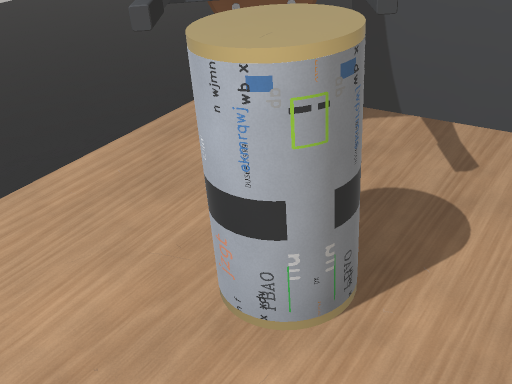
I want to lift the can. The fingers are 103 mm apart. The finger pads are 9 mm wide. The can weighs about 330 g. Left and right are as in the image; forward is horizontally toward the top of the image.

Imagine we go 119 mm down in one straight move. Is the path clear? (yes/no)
no
